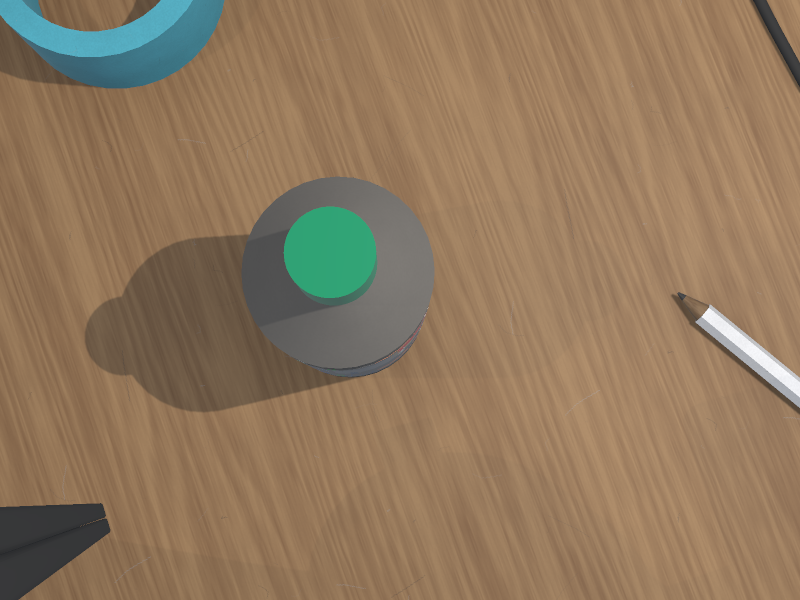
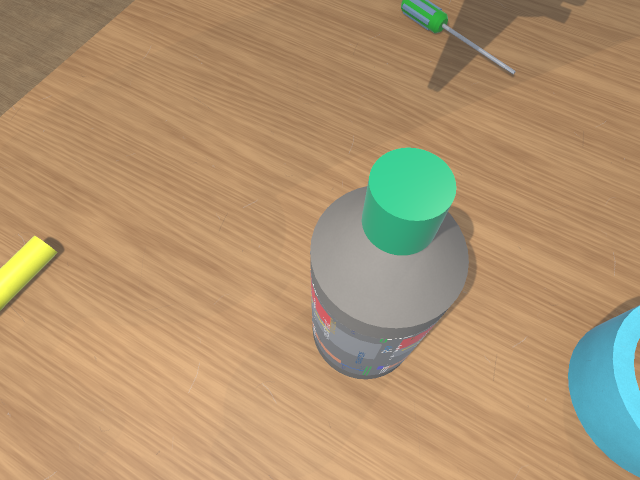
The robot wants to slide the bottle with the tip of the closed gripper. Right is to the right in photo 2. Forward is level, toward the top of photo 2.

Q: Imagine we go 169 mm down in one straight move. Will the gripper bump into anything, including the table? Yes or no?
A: No
